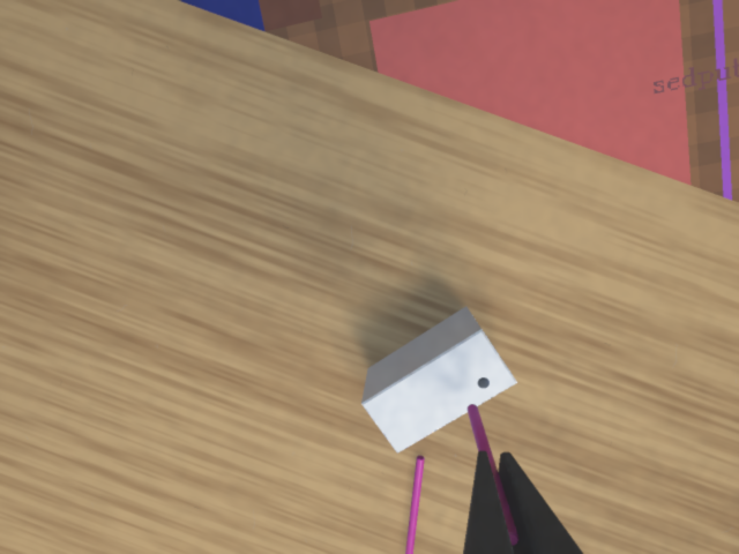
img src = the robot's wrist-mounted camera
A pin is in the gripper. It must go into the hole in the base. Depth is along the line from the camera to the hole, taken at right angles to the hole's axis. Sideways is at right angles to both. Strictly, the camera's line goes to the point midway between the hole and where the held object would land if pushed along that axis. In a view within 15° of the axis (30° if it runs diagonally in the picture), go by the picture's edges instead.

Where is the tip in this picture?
(472, 408)

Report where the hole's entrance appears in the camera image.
(483, 383)

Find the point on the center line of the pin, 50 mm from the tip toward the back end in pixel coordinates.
(502, 510)

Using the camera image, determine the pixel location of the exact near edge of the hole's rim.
(481, 377)

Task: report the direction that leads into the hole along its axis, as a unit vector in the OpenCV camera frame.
[0.07, -0.17, 0.98]

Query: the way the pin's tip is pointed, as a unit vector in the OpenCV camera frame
[0.07, -0.26, 0.96]

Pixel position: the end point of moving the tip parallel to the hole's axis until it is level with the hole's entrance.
(468, 397)

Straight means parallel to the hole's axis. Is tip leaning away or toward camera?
toward

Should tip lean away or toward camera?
away

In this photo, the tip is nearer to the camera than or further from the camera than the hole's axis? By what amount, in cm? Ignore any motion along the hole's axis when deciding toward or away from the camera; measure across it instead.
further, 0.37 cm

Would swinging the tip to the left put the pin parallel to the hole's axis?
yes

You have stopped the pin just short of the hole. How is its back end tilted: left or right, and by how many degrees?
Left, 2°

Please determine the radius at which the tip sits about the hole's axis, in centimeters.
0.87 cm
